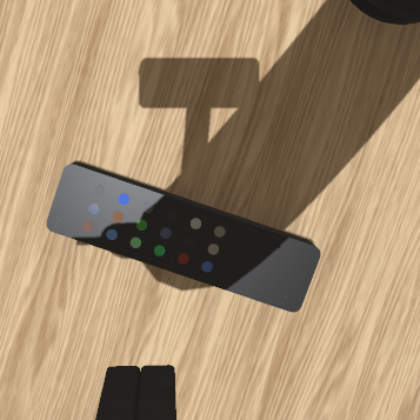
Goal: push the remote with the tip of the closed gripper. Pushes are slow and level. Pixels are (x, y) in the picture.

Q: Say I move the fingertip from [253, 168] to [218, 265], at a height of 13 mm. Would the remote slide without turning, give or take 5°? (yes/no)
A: no
